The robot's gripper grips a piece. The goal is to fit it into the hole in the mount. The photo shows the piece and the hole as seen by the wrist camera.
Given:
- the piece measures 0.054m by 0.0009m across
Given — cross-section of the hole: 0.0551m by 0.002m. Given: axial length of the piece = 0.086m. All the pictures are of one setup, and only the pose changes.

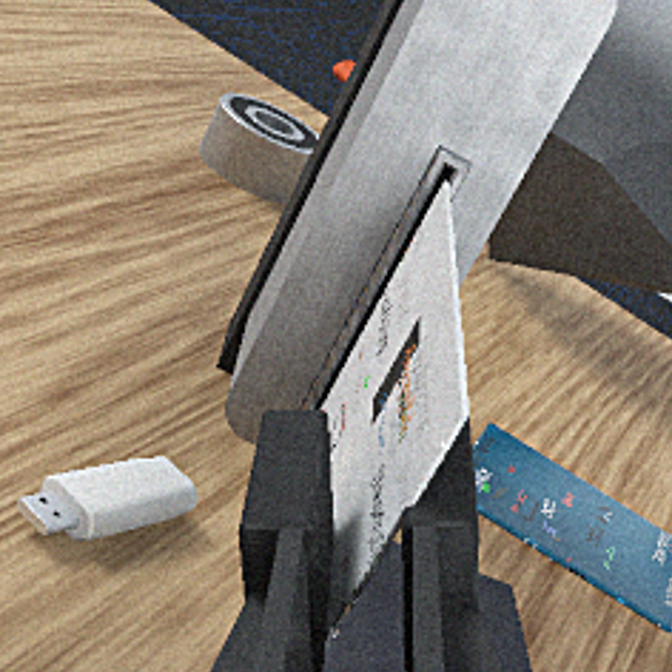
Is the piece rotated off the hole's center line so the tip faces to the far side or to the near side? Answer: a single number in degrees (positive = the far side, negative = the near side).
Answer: 0
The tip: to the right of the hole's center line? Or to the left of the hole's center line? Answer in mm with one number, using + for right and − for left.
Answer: 0
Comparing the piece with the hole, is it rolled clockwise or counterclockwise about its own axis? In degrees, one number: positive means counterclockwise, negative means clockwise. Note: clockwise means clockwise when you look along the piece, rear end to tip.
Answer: 0
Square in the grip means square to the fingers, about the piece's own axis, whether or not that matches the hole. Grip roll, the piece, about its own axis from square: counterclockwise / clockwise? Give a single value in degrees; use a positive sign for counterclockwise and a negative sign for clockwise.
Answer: -28
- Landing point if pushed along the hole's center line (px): (376, 301)
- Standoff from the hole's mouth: 5 mm

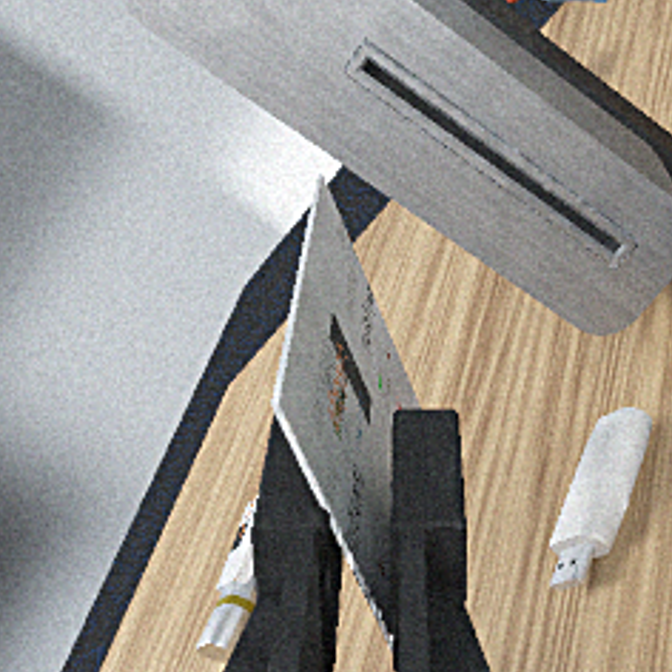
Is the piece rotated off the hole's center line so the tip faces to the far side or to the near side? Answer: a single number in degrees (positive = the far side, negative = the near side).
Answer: 0
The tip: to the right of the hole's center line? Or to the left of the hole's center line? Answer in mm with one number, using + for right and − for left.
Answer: -22
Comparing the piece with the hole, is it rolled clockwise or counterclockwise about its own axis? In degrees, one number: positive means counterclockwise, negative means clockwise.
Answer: -33
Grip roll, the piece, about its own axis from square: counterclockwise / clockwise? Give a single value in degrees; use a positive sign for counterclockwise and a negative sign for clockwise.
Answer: 20
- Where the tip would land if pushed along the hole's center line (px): (378, 305)
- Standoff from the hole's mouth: 3 mm

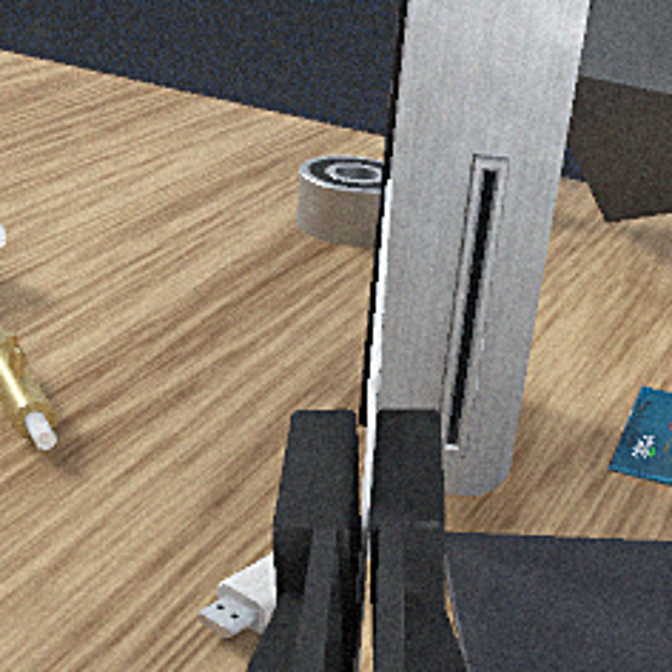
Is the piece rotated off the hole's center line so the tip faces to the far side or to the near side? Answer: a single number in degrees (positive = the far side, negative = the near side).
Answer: 3
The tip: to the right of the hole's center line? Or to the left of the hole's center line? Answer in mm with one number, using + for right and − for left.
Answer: -16
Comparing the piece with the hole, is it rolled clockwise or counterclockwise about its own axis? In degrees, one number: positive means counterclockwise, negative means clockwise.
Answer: 2
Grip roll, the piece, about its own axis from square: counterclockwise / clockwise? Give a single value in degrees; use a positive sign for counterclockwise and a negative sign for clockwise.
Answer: -5
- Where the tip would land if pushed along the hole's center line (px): (381, 314)
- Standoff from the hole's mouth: 6 mm

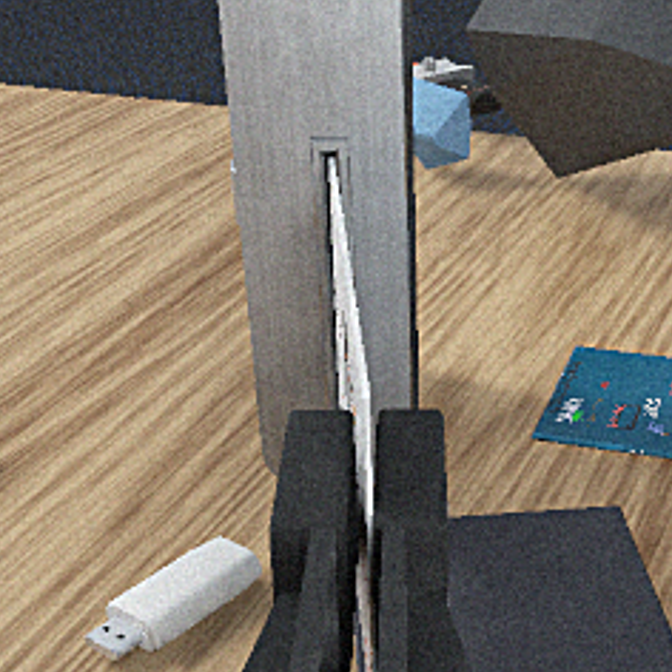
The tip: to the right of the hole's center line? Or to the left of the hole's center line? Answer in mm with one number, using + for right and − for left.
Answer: 0
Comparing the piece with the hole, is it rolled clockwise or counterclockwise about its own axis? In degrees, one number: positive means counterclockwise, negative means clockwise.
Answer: -1
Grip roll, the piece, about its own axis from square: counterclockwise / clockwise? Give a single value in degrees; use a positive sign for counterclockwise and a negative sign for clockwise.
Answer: 0
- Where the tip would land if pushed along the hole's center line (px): (337, 303)
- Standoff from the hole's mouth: 1 mm

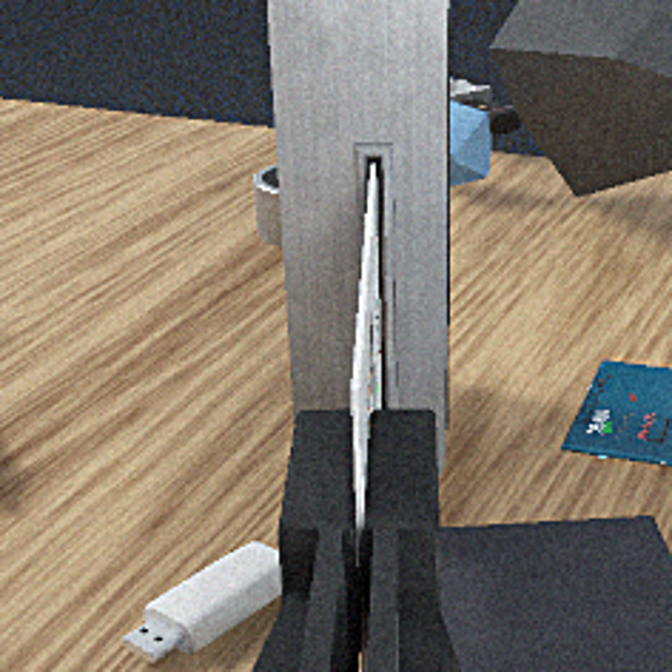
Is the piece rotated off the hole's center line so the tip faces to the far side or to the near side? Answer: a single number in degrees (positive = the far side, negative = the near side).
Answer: 0
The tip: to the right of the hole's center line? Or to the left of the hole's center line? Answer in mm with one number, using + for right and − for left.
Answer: 0
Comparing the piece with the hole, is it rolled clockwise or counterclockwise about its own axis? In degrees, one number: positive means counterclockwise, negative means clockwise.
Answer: 0
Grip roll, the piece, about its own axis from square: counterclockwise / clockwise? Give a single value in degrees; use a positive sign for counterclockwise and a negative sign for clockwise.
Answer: 0
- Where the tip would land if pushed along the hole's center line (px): (377, 310)
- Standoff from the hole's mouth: 1 mm

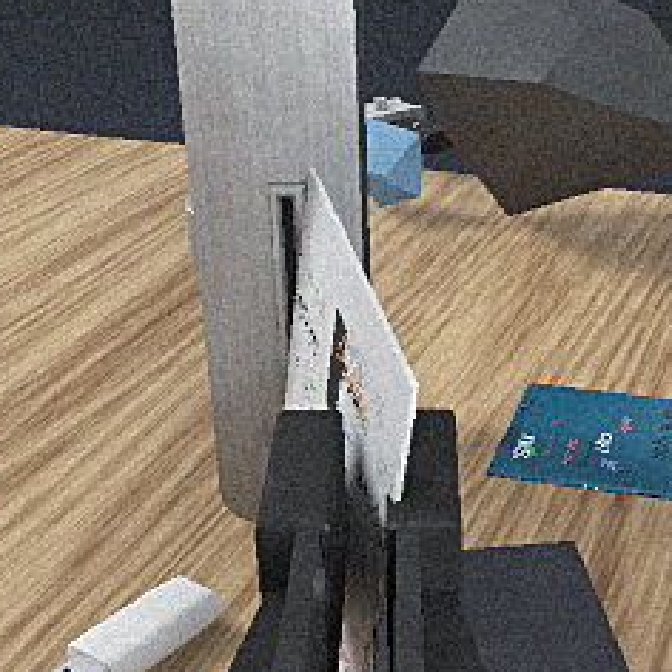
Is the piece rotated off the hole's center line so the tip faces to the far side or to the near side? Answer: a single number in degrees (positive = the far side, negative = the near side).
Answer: 1
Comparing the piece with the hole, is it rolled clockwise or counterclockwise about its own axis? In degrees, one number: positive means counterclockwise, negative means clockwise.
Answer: -9
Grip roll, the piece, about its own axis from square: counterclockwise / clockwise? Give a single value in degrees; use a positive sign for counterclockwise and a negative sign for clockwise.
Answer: -9
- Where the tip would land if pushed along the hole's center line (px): (296, 313)
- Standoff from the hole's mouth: 1 mm
